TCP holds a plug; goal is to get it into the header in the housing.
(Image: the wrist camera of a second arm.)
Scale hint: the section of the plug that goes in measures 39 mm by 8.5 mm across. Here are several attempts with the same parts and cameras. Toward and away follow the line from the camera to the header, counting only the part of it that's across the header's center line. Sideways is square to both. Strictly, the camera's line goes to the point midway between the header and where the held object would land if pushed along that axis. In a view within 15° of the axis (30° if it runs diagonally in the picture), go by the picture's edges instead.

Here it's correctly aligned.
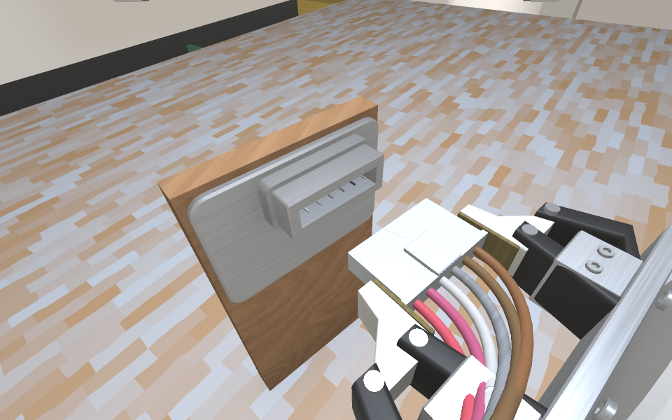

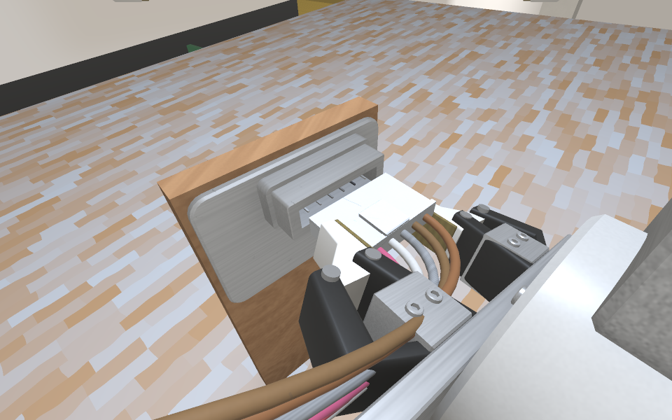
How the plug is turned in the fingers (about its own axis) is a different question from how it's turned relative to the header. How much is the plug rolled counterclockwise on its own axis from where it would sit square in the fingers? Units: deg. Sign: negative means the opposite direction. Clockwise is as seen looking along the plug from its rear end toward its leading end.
+20

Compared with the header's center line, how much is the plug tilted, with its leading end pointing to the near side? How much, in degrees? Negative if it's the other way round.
0

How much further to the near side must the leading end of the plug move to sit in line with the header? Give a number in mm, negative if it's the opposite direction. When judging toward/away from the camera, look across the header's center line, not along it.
-0.2
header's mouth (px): (341, 196)

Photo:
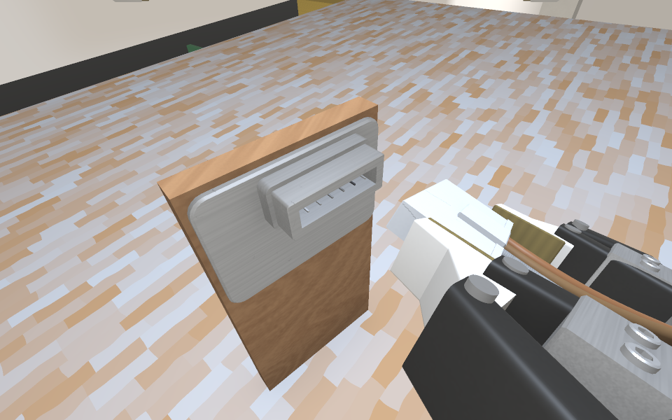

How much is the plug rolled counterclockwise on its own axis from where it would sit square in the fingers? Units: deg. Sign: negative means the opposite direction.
-1

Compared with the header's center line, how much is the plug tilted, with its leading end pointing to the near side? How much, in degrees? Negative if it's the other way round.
+16

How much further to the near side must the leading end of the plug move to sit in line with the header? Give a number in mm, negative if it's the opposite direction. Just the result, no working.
-15.8
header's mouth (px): (341, 196)

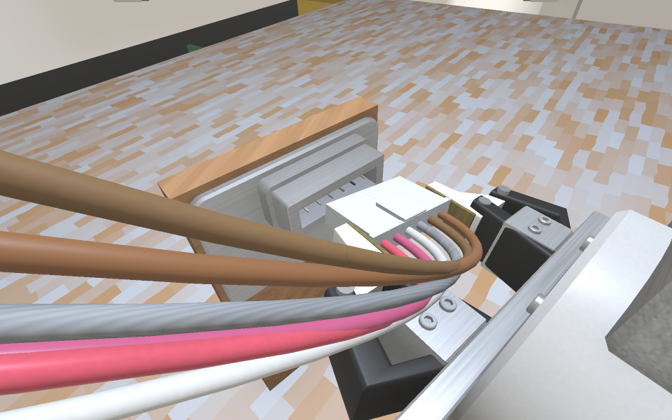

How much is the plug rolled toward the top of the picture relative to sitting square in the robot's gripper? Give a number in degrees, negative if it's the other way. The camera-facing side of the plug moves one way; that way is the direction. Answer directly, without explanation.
0

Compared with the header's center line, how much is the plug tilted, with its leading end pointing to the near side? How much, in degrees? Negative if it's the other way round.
-5

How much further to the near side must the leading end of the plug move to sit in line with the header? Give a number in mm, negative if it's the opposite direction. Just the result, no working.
+3.5
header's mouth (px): (341, 196)

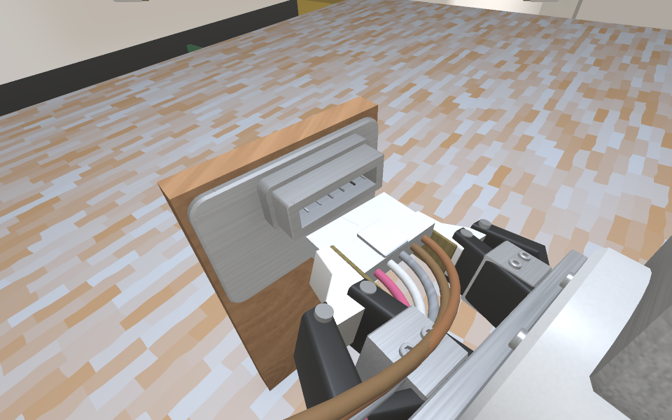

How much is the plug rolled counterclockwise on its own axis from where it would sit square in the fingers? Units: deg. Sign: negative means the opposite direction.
+14

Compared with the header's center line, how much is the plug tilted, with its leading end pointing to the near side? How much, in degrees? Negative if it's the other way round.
0
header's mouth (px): (341, 196)

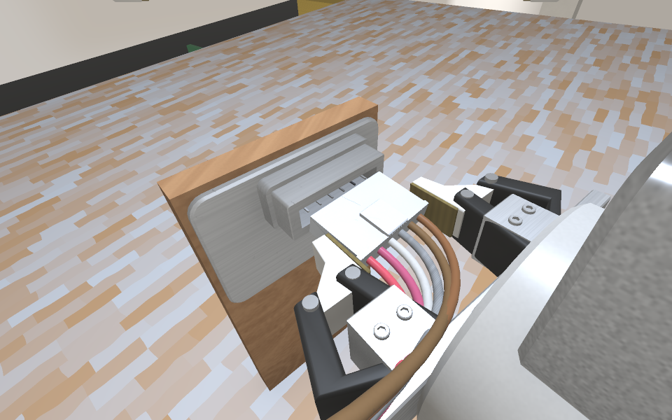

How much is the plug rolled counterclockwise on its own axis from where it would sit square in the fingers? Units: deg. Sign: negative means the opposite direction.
-4

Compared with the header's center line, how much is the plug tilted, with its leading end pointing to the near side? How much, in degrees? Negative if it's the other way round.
+10

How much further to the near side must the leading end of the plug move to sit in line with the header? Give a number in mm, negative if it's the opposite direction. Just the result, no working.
+0.3
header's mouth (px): (341, 196)

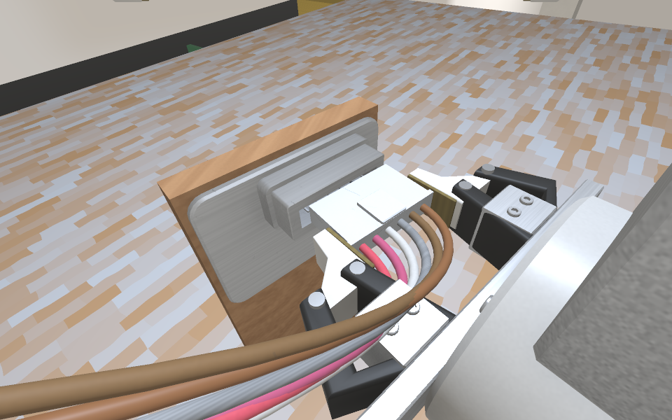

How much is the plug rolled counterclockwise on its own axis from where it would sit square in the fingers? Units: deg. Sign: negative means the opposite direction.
0

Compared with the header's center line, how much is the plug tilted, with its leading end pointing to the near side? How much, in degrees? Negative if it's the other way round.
-1

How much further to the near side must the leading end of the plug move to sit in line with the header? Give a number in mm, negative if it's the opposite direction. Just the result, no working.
+1.5
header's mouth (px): (341, 196)

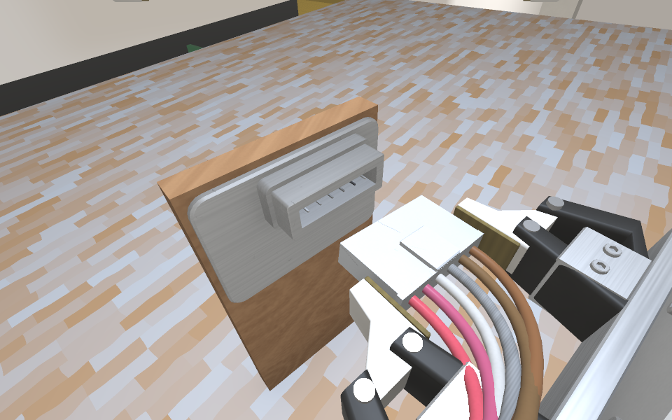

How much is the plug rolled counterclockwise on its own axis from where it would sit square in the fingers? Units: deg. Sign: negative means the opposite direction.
-8

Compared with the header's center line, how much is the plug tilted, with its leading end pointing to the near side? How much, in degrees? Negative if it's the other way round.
+2

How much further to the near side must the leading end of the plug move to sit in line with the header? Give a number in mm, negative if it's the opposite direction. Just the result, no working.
-7.6
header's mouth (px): (341, 196)
